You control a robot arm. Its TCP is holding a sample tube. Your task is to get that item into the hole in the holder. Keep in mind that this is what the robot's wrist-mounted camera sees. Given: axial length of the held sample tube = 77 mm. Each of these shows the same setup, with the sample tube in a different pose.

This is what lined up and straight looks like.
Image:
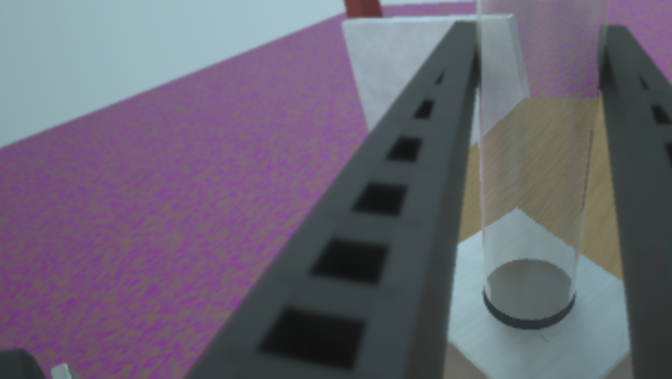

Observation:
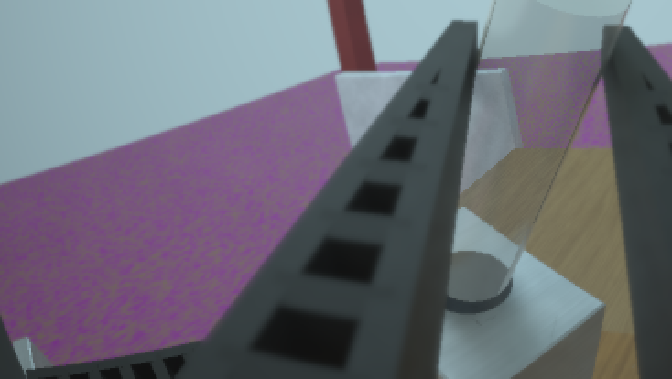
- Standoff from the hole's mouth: 5 mm
